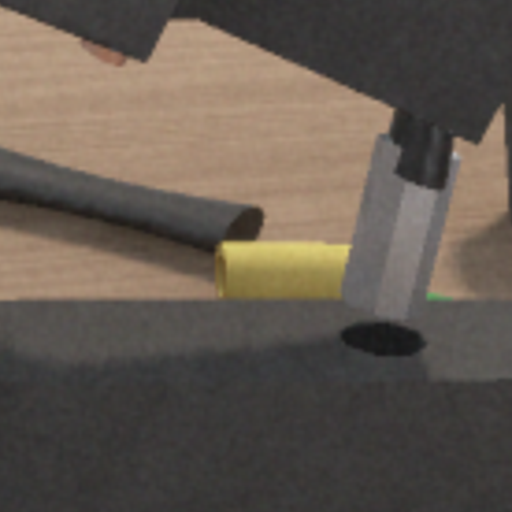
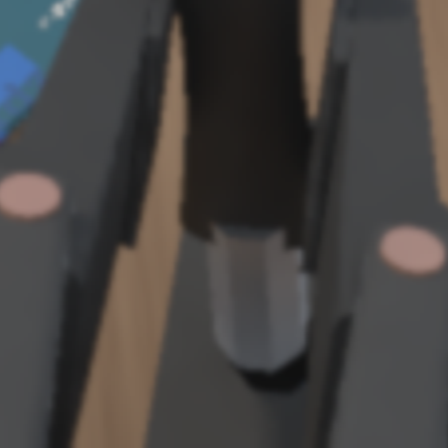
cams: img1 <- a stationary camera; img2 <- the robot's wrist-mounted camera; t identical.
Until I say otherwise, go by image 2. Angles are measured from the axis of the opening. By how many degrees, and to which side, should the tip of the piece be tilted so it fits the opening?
3.6° to the left

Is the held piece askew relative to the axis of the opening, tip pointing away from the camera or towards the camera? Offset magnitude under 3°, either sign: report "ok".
Towards

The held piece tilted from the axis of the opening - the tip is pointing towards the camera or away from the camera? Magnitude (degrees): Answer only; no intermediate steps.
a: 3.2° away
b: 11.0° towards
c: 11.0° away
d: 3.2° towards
b
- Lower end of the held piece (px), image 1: (380, 306)
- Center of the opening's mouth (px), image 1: (383, 338)
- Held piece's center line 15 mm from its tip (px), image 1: (410, 182)
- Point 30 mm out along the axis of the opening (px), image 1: (404, 86)
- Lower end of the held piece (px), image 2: (262, 331)
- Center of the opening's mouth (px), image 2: (276, 346)
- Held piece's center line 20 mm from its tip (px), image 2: (252, 196)
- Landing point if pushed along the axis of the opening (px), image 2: (262, 347)
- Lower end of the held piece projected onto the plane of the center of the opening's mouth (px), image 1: (377, 333)

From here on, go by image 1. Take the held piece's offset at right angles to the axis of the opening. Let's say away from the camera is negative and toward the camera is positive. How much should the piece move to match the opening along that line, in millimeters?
+1 mm

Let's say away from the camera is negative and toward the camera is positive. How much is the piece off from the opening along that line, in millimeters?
-1 mm
